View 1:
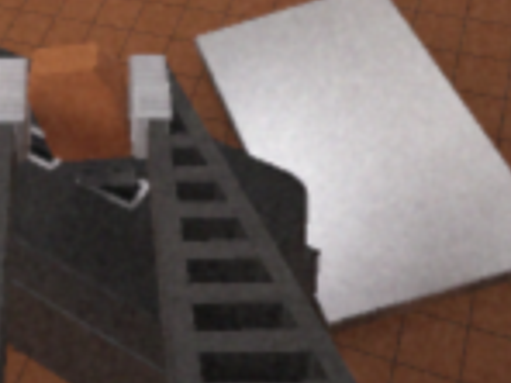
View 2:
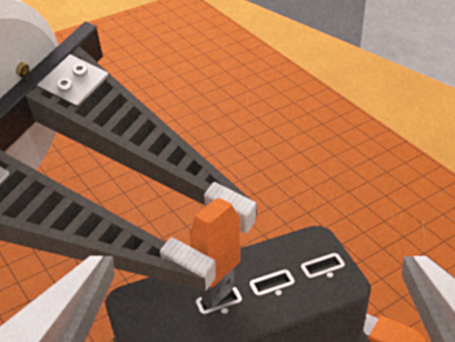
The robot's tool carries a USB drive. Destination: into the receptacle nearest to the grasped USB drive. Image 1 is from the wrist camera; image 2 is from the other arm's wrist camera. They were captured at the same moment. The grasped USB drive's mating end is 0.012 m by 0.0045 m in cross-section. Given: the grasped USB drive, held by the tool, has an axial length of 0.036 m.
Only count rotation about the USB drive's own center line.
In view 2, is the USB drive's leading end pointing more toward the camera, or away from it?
away

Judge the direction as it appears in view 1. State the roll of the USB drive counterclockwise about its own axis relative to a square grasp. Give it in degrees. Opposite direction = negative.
-5

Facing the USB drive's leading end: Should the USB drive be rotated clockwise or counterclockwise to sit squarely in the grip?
clockwise

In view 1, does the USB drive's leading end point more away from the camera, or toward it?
away

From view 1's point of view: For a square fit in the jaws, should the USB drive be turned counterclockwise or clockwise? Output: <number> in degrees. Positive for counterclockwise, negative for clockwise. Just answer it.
5
